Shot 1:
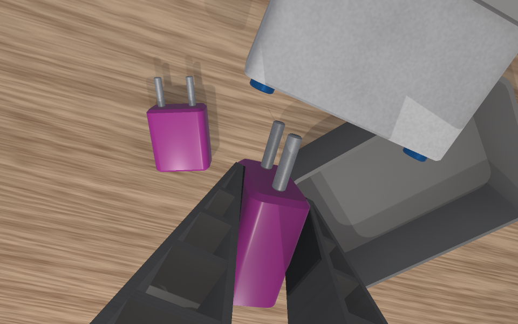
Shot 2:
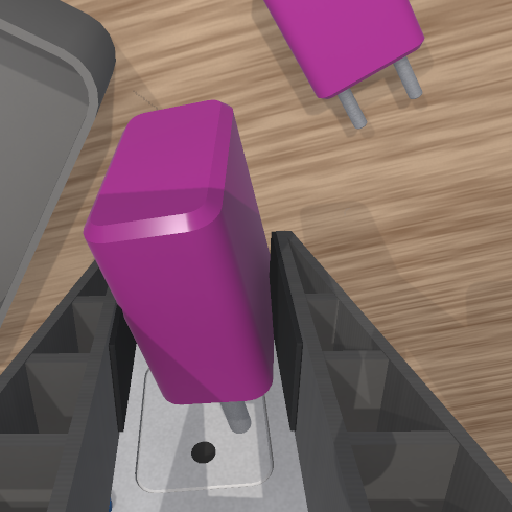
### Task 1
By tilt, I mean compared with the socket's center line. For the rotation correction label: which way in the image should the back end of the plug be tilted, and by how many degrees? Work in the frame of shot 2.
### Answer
Right, 8.2°
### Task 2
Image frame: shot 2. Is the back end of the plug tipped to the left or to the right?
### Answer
left
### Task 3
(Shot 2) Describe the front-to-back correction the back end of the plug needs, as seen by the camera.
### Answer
Leaning away from the camera
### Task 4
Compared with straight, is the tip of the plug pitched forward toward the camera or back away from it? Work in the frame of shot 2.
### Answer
The tip is pitched back away from the camera.
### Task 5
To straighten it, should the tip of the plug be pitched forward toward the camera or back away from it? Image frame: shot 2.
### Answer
The tip should be pitched forward toward the camera.
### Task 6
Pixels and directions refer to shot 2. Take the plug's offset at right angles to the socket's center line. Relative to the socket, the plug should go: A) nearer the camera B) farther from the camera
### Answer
B
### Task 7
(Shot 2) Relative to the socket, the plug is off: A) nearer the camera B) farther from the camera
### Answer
A
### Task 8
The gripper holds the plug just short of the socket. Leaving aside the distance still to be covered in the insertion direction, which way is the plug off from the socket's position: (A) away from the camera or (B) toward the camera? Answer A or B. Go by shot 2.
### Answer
B
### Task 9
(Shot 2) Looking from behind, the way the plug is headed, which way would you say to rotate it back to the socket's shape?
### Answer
Counterclockwise.
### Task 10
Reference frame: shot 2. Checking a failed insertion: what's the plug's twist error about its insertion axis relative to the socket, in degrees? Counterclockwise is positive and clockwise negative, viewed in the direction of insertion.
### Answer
-7.5°
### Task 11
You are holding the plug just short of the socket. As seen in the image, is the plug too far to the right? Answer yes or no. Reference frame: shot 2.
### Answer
Yes
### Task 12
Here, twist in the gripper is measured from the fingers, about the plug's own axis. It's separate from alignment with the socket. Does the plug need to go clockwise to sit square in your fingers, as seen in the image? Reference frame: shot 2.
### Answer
No
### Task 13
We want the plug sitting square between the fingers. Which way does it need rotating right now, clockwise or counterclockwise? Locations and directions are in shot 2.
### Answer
It needs rotating counterclockwise, by 6.3°.
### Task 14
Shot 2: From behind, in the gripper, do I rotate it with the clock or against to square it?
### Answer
against
